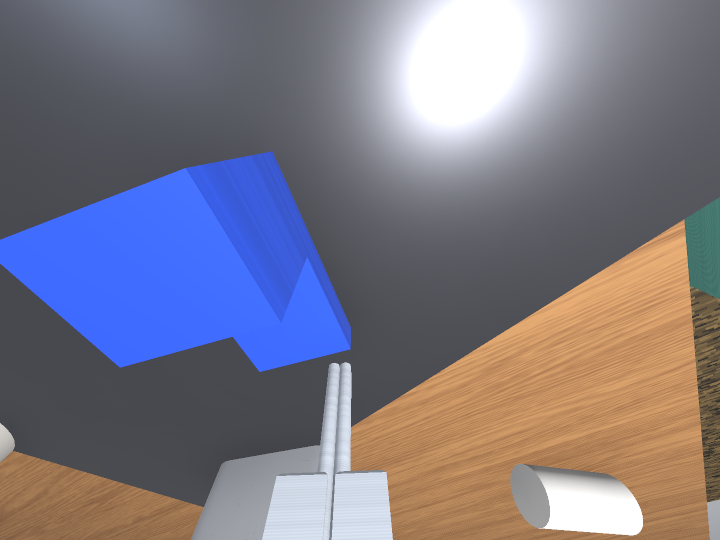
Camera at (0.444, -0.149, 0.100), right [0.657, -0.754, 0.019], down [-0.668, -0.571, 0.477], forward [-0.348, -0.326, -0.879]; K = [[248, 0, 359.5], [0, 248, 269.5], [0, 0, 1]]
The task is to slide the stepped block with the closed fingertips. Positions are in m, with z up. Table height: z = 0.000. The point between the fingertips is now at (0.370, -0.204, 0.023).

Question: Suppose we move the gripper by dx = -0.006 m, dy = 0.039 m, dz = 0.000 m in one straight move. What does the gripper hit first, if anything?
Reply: Nothing
